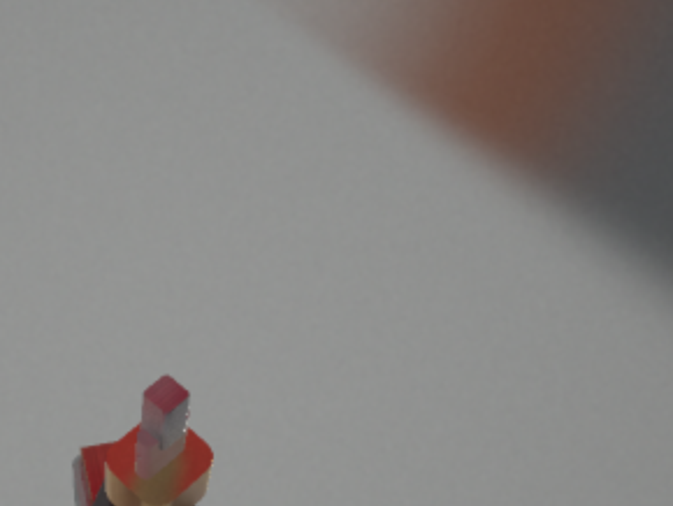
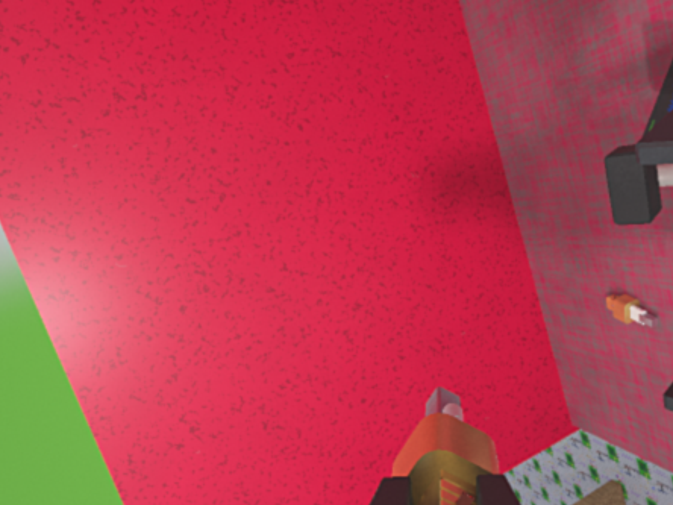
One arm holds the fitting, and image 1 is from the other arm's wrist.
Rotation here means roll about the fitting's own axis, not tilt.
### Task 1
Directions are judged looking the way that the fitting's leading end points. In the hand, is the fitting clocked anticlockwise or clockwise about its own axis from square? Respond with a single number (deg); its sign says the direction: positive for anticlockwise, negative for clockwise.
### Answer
-32

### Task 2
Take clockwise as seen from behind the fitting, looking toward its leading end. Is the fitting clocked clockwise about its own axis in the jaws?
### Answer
Yes

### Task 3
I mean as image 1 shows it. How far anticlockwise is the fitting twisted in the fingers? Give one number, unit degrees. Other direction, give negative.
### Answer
+32

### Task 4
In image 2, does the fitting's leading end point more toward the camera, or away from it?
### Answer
Away
